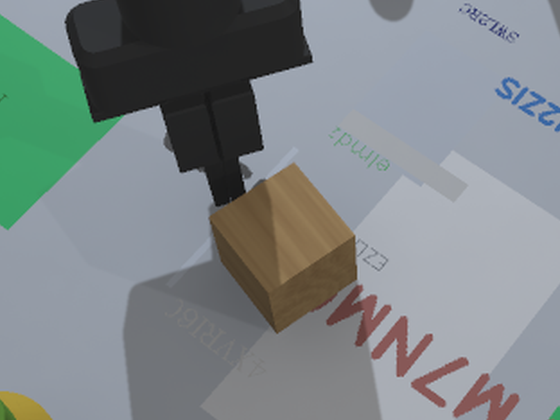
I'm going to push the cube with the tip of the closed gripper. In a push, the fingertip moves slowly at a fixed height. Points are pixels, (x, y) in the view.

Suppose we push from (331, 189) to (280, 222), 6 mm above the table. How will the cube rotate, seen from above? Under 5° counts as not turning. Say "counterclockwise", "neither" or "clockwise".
counterclockwise
